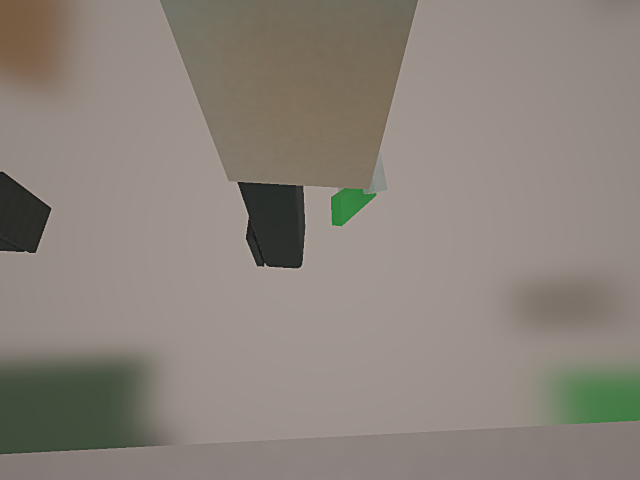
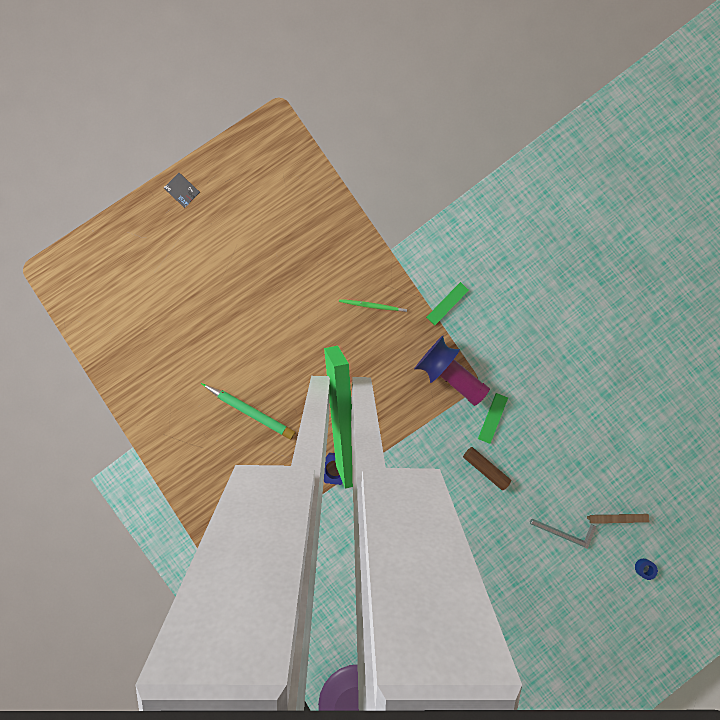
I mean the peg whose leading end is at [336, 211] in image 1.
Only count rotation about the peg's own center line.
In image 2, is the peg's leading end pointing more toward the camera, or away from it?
away

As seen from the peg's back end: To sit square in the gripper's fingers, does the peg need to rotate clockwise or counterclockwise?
clockwise

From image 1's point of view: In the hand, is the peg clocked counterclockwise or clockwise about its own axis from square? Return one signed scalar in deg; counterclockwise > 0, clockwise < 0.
-17

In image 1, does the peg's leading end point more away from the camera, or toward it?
toward
